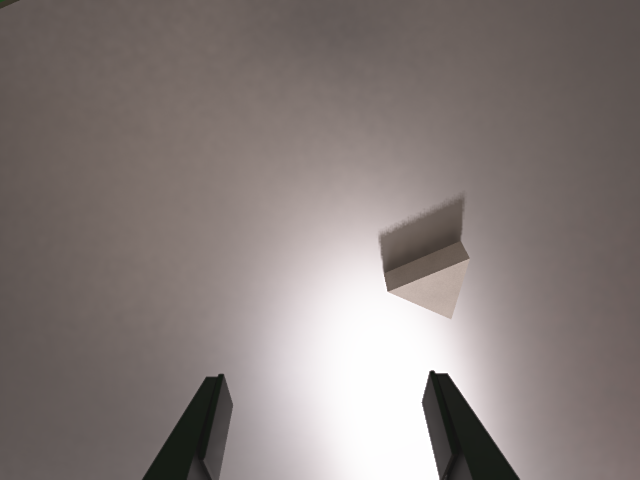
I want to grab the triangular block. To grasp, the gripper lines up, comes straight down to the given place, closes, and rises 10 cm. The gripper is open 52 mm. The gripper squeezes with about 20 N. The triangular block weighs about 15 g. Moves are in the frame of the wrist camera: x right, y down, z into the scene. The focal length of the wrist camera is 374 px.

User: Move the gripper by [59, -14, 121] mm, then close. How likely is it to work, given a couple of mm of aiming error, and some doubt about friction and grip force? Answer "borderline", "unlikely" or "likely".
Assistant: likely

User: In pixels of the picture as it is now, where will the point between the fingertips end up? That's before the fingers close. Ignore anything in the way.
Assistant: [423, 282]

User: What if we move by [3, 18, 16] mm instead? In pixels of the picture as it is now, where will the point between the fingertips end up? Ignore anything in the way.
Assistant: [333, 425]

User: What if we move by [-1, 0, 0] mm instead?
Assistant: [321, 387]

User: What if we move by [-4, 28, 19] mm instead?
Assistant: [311, 452]

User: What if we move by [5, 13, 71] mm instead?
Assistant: [335, 354]
